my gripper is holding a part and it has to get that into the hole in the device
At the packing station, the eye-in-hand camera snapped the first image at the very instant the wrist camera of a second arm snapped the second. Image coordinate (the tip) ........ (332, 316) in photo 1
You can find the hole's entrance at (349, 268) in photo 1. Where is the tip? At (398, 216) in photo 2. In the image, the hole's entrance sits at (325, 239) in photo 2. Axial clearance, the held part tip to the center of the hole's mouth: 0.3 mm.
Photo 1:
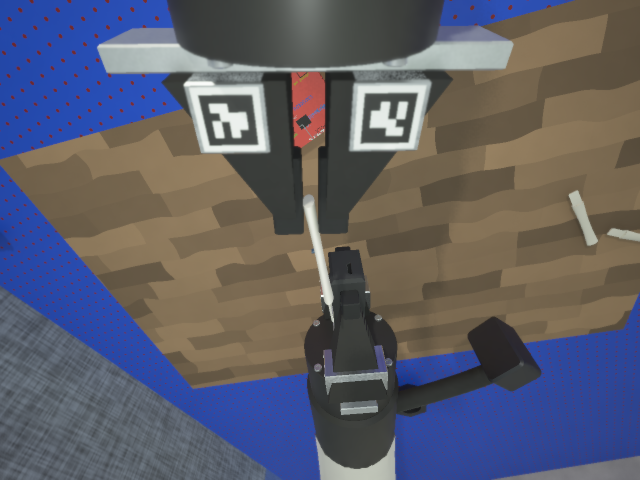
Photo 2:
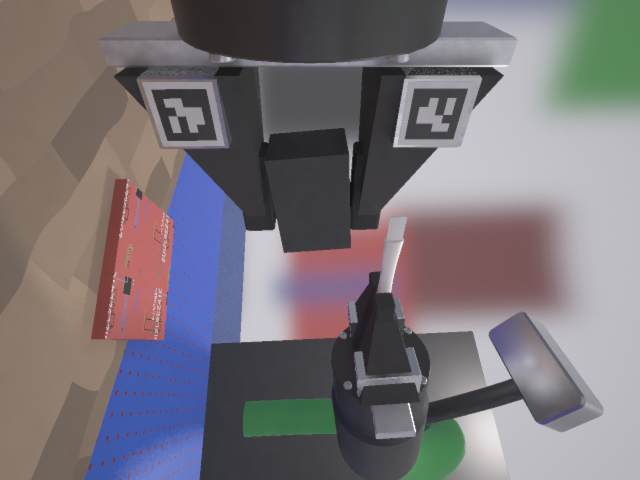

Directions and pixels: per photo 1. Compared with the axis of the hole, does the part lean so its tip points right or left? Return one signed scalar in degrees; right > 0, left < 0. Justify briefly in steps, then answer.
Tip at (332, 316)
50 mm back along its center line: (314, 228)
If it were straight, that would be at (324, 231)
The difference has a component of 10.5 px left
At about 2.81 px/mm, that's 10.5 / 2.81 = 3.7 mm
Its tail end leans asin(3.7 / 50) = 4° that way, so its tip points right
=> 4
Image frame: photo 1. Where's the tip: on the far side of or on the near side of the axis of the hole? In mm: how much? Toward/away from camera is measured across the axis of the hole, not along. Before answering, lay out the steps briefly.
Photo 1: tip at (332, 316), hole at (349, 268)
Photo 2: tip at (398, 216), hole at (325, 239)
Let g be the gap along the axis, d the offset away from photo 1's camera, and s the offset to the right in photo 1
s ≈ -9.4 mm
In photo 1 it looks -21.4 mm out along the axis: 0.69 g + 0.72 d + 0.03 s = -21.4
In photo 2 it looks 29.3 mm across the axis (right is positive): -1.0 d + 0.02 s = 29.3
Solving: g = 0.2 mm, d = -29.5 mm
=> Near side, 29.5 mm
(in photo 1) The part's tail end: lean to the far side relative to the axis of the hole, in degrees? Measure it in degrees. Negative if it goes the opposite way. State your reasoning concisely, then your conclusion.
If it were straight, the part would be seen about 36° from end-on
It's seen about 39° from end-on
Its tail end leans 39 - 36 = 3° to the far side, so its tip points to the near side
=> 3
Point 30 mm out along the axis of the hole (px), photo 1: (347, 222)
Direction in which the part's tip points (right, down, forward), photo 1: [0.16, 0.78, 0.61]
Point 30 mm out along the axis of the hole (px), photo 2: (330, 290)
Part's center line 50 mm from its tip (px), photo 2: (384, 289)
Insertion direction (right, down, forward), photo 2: [-0.08, -0.74, -0.67]
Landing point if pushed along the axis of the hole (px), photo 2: (398, 215)
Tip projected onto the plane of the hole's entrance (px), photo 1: (332, 317)
